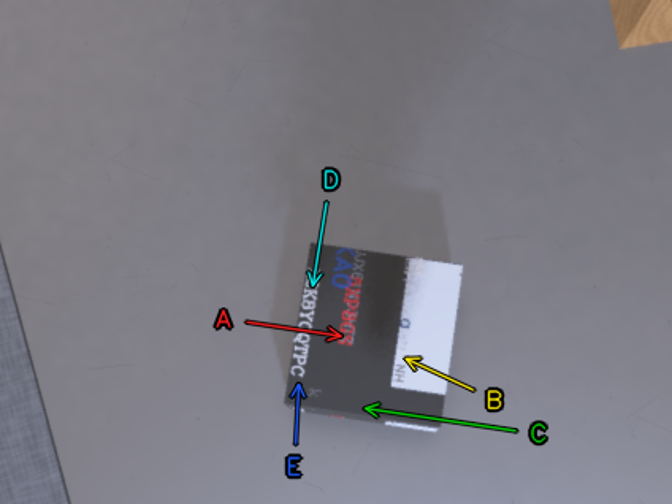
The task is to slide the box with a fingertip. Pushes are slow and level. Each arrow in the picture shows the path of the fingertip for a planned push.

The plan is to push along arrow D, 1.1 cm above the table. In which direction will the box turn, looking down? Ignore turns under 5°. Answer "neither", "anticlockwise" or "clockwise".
anticlockwise
